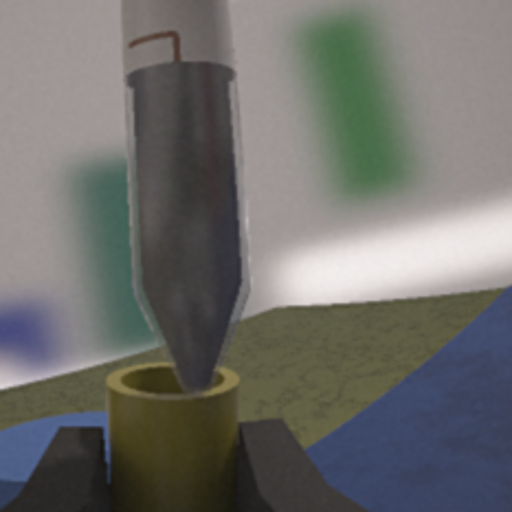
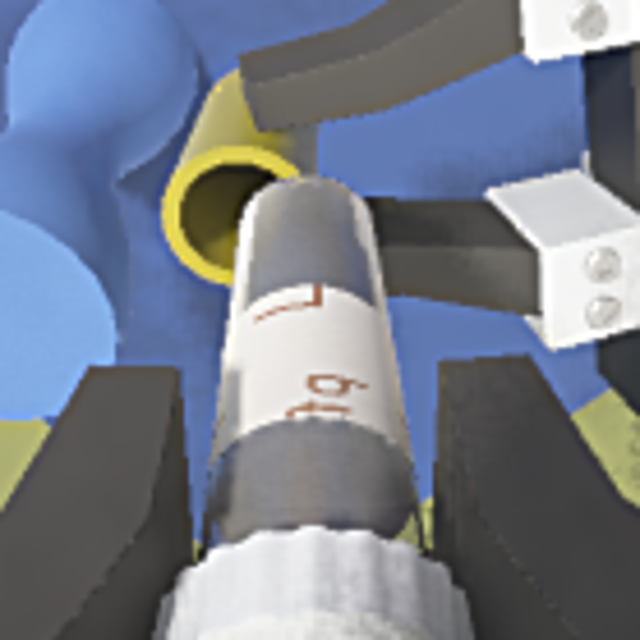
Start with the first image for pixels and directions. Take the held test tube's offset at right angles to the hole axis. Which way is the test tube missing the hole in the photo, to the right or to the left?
It's missing it to the right.

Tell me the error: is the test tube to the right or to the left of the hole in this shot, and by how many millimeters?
To the right, 3.4 millimeters

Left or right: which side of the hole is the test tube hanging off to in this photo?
right

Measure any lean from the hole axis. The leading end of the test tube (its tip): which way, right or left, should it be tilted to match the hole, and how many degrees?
Left, 2°

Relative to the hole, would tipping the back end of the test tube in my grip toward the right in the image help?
Yes

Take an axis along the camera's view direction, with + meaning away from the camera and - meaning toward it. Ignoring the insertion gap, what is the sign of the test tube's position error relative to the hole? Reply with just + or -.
-

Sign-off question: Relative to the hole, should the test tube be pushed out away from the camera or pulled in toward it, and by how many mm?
Out away from the camera, 8.8 mm
